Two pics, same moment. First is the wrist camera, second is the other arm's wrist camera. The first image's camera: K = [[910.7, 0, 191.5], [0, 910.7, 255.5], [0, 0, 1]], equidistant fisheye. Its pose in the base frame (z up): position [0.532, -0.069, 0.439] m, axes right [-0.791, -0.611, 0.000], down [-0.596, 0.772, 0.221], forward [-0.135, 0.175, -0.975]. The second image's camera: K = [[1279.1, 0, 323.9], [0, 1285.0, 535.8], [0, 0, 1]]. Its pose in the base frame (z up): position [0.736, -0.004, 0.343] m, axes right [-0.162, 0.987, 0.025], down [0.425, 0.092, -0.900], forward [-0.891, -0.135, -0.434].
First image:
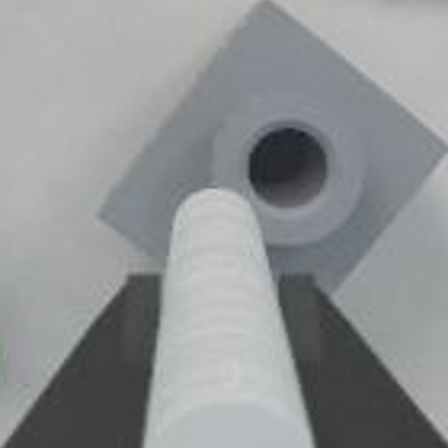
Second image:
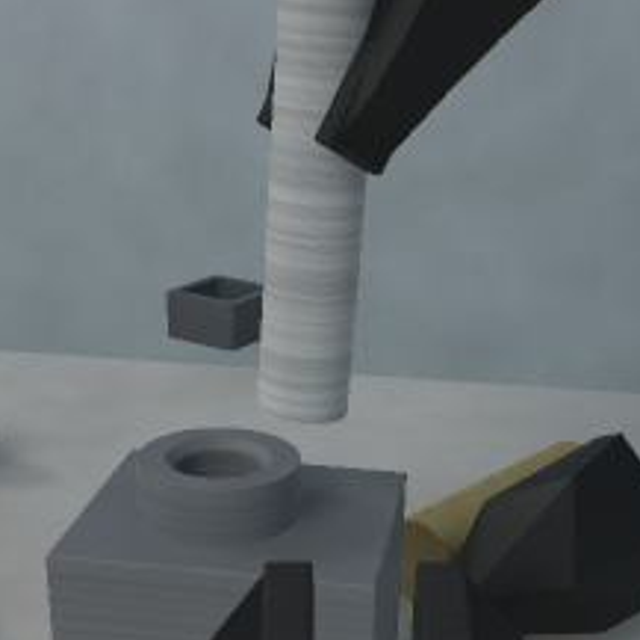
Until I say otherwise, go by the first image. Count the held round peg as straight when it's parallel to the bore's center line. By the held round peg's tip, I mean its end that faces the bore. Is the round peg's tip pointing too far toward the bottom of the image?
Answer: No
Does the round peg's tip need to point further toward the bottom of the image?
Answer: Yes
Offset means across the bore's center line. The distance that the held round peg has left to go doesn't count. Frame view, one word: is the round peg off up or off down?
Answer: down
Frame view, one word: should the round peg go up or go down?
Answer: up
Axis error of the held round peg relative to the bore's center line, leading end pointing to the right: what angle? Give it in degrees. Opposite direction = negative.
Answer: +1
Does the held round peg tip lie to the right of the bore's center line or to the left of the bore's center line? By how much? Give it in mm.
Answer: 16 mm left
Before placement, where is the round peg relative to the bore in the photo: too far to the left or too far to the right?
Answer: It's too far to the left.
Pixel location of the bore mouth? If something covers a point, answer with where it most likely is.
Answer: (289, 170)
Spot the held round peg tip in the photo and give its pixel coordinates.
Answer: (215, 230)
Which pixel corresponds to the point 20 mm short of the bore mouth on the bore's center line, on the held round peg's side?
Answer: (299, 183)
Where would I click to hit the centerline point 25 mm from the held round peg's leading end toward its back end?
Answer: (217, 264)
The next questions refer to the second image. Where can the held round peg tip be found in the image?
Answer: (302, 409)
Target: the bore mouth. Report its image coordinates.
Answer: (218, 457)
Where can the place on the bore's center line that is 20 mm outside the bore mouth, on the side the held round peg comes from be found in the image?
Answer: (217, 362)
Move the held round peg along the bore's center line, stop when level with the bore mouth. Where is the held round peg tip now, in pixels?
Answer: (301, 476)
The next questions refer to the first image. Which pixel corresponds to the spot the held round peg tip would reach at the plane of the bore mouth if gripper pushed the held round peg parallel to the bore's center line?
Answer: (213, 217)
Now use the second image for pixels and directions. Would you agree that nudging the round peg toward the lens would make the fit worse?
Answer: Yes
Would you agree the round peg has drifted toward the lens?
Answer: Yes
